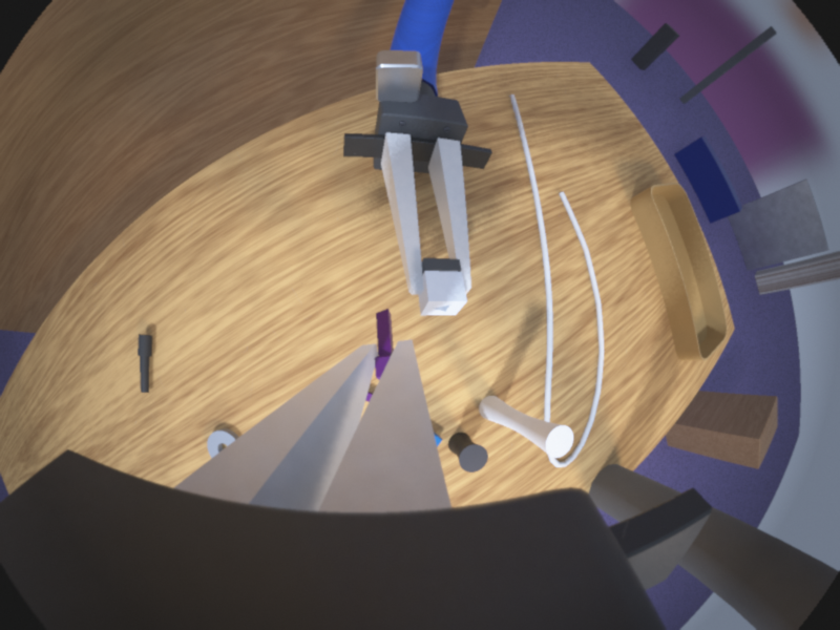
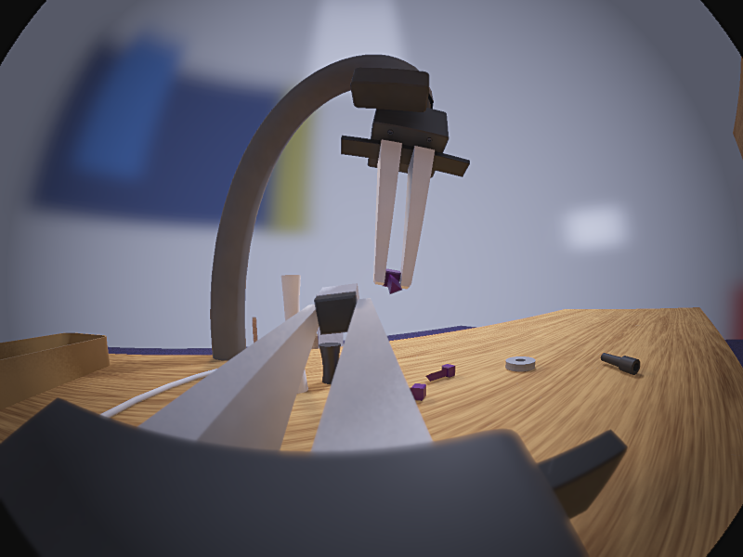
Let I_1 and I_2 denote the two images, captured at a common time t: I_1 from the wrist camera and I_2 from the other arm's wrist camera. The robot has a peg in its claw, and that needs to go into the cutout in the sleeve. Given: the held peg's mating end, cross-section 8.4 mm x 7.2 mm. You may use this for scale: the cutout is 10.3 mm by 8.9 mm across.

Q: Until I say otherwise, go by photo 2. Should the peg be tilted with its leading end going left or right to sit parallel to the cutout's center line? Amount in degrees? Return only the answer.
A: 0°

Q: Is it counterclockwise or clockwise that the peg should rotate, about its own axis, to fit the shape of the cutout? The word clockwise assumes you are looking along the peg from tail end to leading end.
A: clockwise

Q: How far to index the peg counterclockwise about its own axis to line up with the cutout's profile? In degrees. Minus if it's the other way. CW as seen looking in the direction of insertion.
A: -16

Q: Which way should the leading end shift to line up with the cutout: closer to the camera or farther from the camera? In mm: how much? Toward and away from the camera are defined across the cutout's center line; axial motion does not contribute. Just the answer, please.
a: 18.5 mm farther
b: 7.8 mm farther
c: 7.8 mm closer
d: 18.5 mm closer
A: b
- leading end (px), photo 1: (385, 311)
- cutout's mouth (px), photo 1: (443, 308)
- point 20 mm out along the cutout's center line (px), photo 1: (447, 343)
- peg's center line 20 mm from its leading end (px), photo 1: (387, 349)
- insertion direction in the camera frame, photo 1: [-0.10, -0.93, 0.34]
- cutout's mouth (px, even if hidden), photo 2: (342, 300)
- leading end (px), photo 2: (394, 288)
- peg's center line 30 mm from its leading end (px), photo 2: (391, 278)
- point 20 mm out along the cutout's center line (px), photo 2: (345, 292)
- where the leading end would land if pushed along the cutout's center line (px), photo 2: (395, 289)
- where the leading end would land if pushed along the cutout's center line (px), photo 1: (384, 307)
